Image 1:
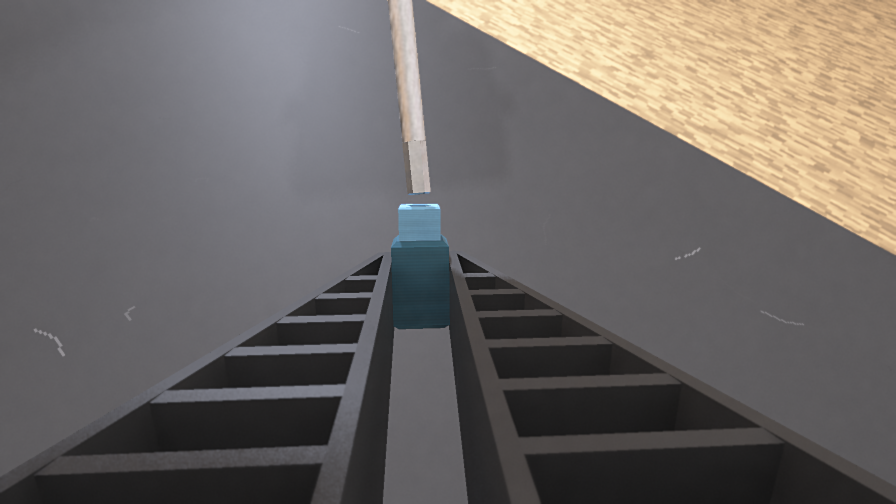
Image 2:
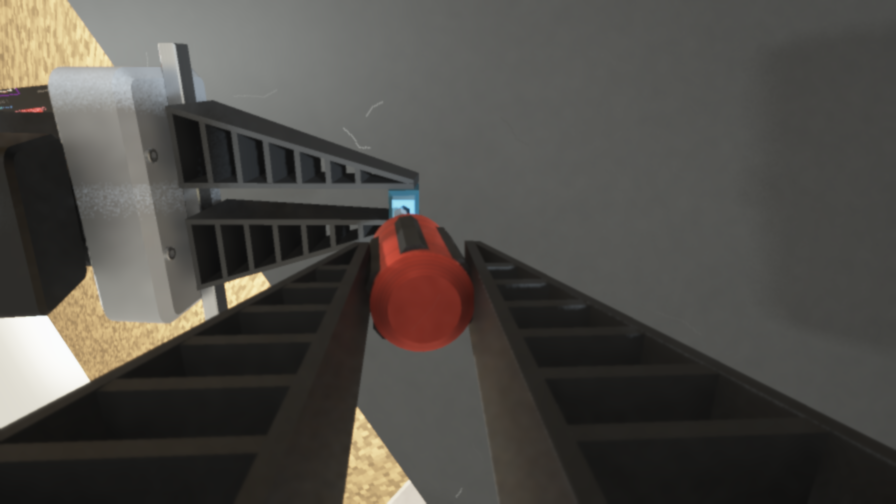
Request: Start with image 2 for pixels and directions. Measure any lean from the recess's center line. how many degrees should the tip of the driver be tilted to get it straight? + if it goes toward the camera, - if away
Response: +5.0°
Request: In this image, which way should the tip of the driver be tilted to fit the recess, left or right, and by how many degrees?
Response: Right, 4.0 degrees
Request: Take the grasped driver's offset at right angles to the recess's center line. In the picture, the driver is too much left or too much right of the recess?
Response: Too much left
